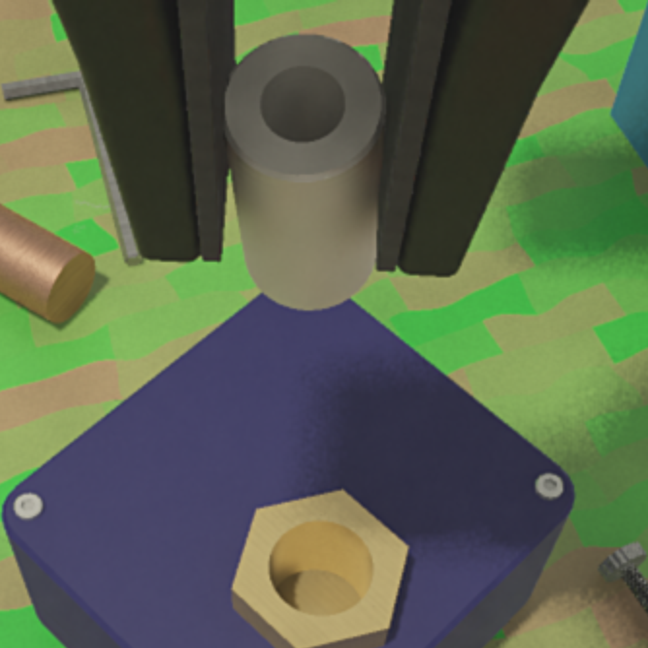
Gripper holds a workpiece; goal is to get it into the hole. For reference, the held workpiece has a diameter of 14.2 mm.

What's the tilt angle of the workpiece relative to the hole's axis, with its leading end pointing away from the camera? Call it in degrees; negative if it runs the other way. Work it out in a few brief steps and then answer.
Leading end at (310, 247)
20 mm back along its center line: (305, 150)
If it were straight, that would be at (319, 107)
The difference has a component of 39.8 px nearer to the camera
At about 8.17 px/mm, that's 39.8 / 8.17 = 4.9 mm
Its top leans asin(4.9 / 20) = 14° that way, so its leading end points further from the camera
Final answer: 14
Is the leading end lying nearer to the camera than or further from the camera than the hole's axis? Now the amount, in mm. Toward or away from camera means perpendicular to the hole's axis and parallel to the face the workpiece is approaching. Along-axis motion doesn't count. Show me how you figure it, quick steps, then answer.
Leading end at (310, 247), hole at (321, 567)
Gap along the axis ≈ 77.1 mm
Pushed straight in, it lands at (289, 561)
Its miss has a component of 3.0 px further from the camera
Scale that way ≈ 5.69 px/mm
Offset = 3.0 / 5.69 = 0.5 mm
Final answer: Further, 0.5 mm
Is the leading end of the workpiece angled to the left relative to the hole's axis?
No
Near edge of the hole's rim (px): (316, 615)
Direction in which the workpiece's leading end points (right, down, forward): [0.03, 0.24, 0.97]
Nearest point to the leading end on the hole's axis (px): (357, 255)
